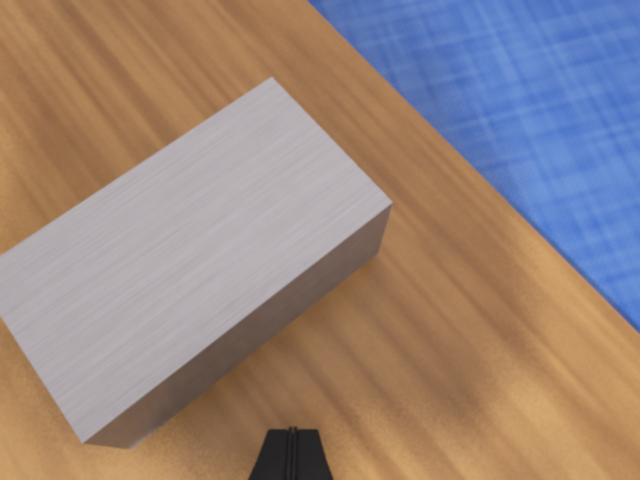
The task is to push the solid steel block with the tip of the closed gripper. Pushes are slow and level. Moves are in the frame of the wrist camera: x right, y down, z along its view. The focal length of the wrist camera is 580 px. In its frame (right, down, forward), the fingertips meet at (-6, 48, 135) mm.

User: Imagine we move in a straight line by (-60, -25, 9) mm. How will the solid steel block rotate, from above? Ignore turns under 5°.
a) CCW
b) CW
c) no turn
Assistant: b

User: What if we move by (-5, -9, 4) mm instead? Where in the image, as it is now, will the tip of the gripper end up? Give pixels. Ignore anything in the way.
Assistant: (272, 401)

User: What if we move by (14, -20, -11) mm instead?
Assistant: (354, 368)

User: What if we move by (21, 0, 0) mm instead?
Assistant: (385, 446)
